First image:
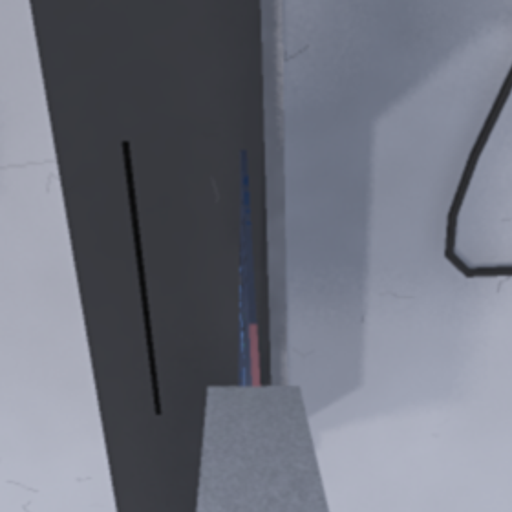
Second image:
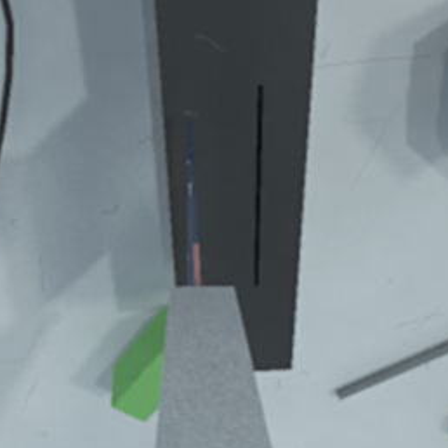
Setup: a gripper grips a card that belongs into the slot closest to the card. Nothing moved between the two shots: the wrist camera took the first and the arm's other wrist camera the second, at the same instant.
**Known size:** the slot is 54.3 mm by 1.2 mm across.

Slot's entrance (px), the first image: x=143, y=291
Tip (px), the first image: x=241, y=306
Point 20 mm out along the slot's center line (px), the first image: x=139, y=359
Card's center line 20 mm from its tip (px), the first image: x=244, y=377
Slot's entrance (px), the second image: x=258, y=195
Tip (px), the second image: x=189, y=230
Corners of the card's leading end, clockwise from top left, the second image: x=188, y=127, x=192, y=127, x=190, y=314, x=187, y=314
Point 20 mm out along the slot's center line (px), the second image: x=265, y=242
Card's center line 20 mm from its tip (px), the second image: x=191, y=280
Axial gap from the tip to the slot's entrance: 9.9 mm
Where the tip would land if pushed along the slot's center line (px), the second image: x=188, y=208
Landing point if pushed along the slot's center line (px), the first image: x=240, y=274
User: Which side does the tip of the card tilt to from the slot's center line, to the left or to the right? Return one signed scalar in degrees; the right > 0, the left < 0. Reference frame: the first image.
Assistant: 0.0
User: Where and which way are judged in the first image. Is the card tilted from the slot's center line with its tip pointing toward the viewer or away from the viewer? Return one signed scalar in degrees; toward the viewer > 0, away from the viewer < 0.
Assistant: 0.0
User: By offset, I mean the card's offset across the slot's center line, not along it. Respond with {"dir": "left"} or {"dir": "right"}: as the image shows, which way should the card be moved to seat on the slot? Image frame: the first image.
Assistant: {"dir": "left"}
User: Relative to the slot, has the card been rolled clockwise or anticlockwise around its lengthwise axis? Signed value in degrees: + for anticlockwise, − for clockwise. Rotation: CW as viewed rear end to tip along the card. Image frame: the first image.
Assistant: -3.0
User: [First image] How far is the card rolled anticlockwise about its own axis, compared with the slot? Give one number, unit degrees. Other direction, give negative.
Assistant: -3.0
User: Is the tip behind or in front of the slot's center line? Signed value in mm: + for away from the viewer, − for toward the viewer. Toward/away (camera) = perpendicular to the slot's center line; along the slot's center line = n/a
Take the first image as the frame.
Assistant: -3.8
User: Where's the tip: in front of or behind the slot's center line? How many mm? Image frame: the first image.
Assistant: In front, 3.8 mm
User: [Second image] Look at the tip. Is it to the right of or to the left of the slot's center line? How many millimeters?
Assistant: Left, 17.3 mm
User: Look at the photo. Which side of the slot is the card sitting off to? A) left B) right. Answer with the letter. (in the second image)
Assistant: A
